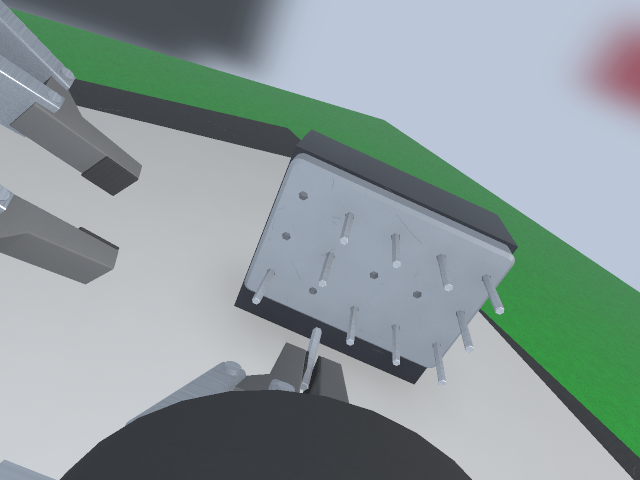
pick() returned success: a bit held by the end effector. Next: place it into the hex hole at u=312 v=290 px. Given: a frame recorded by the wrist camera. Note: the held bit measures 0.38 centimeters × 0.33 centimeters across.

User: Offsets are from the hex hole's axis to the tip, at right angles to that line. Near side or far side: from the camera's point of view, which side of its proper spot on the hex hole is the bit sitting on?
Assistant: Near side
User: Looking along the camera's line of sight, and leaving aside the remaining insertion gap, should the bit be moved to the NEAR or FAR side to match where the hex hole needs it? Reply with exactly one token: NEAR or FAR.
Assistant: FAR
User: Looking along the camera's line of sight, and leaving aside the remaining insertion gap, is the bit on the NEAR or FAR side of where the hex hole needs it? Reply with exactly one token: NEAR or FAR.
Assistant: NEAR
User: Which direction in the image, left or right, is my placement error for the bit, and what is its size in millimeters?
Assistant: Right, 6.9 mm
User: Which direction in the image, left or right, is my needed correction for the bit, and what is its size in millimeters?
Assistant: Left, 6.9 mm
